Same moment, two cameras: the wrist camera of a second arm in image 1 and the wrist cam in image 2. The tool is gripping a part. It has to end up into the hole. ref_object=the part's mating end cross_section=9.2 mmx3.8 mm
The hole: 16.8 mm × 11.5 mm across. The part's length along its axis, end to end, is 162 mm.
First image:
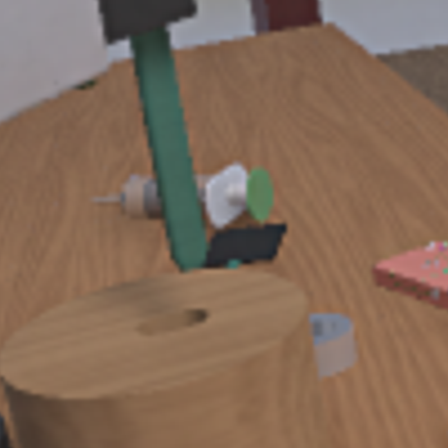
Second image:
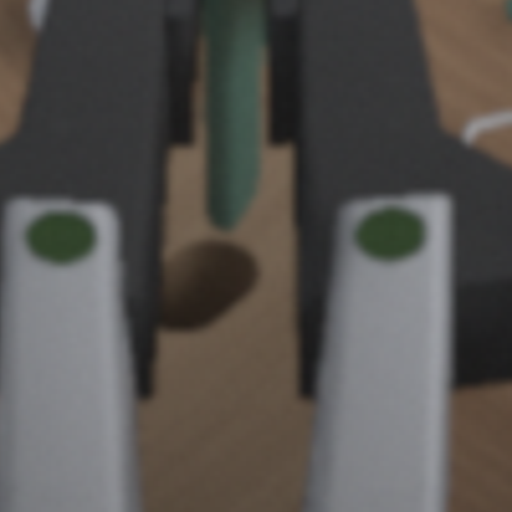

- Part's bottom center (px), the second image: (233, 216)
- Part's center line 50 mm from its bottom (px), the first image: (151, 51)

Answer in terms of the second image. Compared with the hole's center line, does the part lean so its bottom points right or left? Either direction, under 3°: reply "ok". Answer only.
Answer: ok

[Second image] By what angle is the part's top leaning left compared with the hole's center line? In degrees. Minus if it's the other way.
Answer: 0

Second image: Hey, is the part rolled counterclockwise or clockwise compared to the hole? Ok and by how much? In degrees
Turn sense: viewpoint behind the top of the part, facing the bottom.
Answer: Counterclockwise, 15°
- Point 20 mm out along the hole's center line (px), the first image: (155, 239)
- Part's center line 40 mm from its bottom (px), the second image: (232, 54)
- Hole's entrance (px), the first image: (172, 321)
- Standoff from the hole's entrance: 11.2 mm
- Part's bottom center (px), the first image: (192, 268)

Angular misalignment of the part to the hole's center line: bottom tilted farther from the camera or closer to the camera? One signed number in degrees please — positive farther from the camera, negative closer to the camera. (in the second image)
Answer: 0
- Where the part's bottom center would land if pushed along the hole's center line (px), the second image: (233, 252)
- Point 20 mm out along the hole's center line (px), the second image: (194, 221)

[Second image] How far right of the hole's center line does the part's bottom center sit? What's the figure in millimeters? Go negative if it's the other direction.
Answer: 4.4

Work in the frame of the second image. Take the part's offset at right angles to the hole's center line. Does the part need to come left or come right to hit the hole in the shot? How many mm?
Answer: Left, 4.4 mm

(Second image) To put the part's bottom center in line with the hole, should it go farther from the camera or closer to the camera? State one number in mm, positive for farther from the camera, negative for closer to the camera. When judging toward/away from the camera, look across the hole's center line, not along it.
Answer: -5.3

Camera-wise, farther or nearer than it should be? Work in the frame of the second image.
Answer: Farther
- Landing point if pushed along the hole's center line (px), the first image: (201, 314)
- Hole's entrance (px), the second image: (197, 285)

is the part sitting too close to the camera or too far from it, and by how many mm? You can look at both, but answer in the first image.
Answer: too far from the camera, 1.2 mm

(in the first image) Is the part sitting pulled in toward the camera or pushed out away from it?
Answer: Pushed out away from the camera, 1.2 mm.
